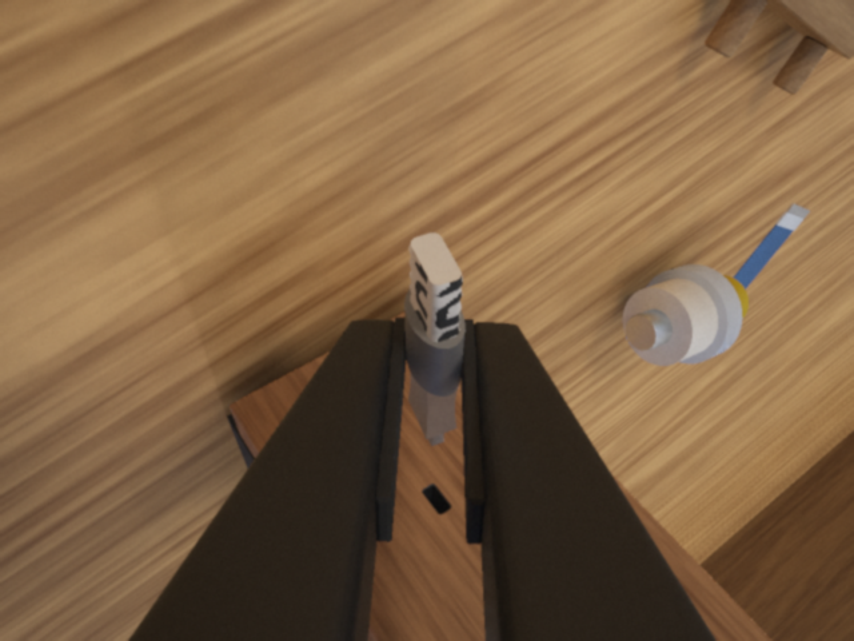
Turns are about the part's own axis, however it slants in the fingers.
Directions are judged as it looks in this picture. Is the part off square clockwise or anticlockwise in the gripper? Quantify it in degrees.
anticlockwise, 24°
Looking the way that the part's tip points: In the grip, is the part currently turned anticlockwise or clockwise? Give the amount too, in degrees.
anticlockwise, 24°
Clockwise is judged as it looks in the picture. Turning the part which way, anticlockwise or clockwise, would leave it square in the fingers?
clockwise
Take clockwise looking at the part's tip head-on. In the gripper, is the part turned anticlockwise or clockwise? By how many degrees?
clockwise, 24°
